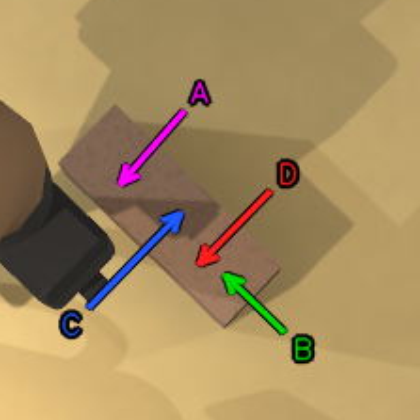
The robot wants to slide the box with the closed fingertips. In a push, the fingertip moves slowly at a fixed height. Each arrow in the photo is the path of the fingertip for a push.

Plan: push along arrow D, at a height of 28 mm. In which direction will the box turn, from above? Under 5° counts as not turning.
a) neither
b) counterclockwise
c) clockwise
c
